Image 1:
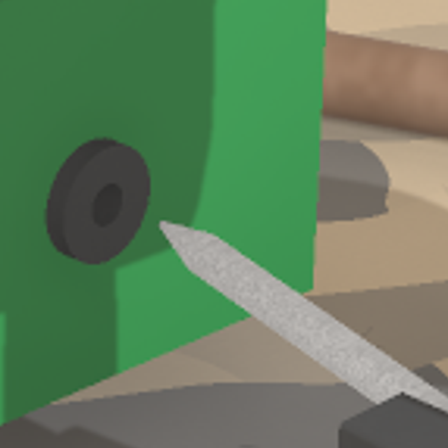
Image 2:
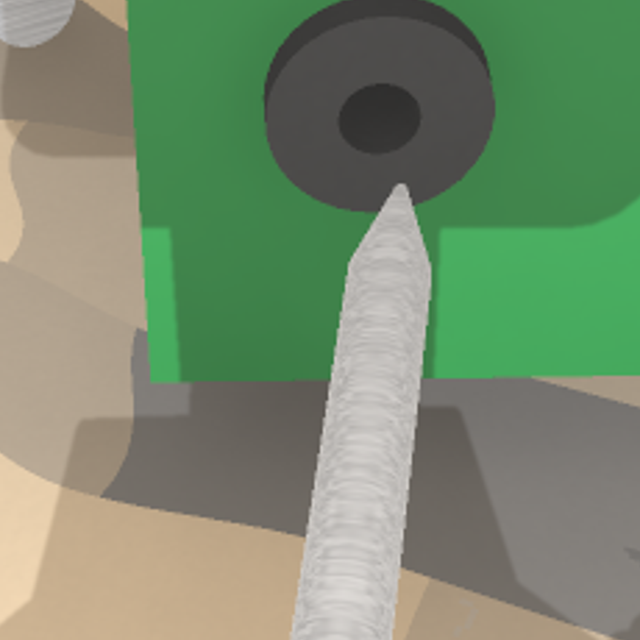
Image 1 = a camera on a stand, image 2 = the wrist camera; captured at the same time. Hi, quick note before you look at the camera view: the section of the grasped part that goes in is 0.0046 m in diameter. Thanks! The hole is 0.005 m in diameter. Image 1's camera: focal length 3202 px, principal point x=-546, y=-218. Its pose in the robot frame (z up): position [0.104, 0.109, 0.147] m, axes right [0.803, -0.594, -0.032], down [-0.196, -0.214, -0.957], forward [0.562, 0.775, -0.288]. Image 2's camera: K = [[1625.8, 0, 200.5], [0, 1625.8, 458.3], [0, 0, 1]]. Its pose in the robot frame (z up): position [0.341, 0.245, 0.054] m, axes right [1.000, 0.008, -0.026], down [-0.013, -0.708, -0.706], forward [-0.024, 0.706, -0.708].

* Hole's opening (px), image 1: x=107, y=205
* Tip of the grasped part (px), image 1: x=161, y=223
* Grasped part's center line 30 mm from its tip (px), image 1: x=352, y=359
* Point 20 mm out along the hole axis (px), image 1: x=251, y=265
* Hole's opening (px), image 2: x=379, y=119
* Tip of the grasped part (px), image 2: x=401, y=188
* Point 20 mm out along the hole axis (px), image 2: x=406, y=337
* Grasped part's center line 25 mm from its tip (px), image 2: x=354, y=538
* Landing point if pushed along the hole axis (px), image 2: x=391, y=119
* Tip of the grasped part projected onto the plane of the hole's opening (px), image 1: x=111, y=203
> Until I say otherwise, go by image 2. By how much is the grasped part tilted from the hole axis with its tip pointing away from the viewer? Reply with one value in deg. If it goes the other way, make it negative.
-5
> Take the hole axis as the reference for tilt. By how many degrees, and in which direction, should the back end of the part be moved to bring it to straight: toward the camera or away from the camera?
5°, toward the camera
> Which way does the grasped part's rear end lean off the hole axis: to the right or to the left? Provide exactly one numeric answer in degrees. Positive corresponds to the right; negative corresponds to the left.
-10
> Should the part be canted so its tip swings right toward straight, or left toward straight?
Left
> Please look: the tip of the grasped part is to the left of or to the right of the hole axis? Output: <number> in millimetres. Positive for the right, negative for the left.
1
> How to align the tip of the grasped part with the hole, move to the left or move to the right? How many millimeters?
Left, 1 mm
